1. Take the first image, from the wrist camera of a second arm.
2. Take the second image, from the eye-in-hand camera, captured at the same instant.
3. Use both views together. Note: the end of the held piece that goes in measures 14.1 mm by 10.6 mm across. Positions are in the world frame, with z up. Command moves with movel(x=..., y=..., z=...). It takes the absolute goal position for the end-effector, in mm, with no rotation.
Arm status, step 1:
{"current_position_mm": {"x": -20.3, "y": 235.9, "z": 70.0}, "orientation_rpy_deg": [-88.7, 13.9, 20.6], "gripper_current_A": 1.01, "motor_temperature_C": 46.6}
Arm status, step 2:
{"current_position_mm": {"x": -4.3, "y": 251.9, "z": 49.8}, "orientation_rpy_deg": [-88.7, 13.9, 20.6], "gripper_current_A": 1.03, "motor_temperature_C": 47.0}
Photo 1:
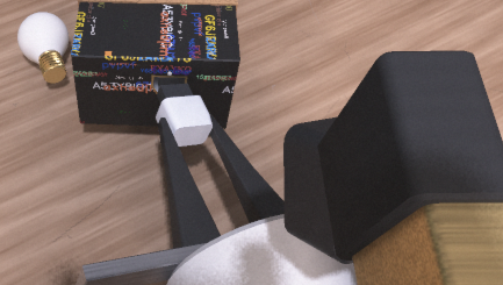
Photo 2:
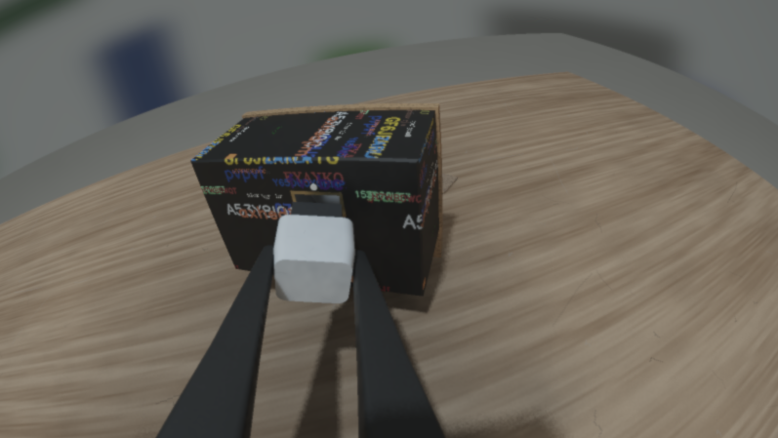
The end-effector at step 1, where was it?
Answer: {"x": -20.3, "y": 235.9, "z": 70.0}
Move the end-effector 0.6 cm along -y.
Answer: movel(x=-4.3, y=245.9, z=49.8)
